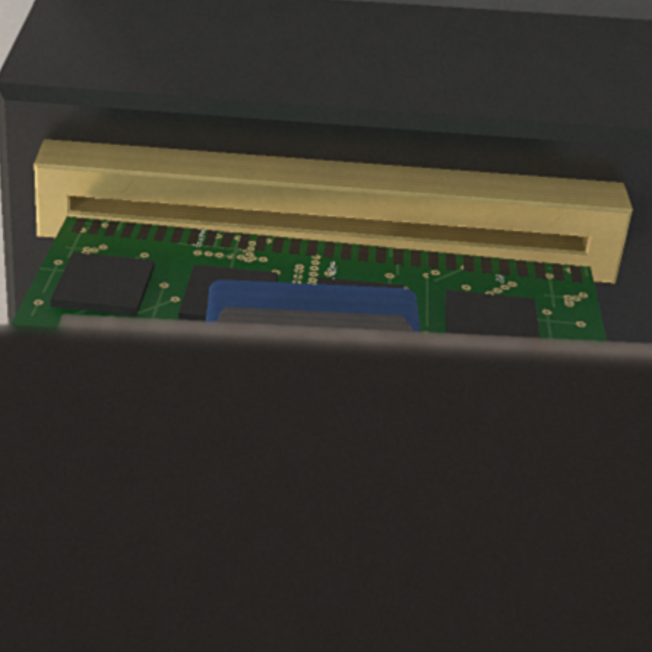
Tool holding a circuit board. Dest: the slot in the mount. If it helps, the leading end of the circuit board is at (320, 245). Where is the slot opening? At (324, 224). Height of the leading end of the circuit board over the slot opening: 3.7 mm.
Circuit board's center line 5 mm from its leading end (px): (317, 267)
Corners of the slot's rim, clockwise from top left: (73, 197), (585, 237), (581, 252), (73, 212)
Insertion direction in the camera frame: [0.11, -0.50, 0.86]
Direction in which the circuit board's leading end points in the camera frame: [0.17, -0.41, 0.89]
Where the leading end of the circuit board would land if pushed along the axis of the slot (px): (321, 227)
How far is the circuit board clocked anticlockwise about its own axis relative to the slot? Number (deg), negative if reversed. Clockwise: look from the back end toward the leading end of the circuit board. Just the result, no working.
1
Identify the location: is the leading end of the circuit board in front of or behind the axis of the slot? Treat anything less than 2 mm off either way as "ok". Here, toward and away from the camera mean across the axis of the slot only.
ok
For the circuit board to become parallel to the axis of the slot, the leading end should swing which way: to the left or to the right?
Left
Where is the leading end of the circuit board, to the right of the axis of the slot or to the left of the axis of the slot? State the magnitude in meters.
Left, 0.0003 m
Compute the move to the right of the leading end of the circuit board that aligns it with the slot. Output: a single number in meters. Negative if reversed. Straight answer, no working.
0.0003
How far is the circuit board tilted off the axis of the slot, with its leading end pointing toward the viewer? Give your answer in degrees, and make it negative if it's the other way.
-5
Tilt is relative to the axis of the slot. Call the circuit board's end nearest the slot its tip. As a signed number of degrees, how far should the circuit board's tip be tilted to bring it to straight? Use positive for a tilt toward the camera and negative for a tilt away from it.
+5°
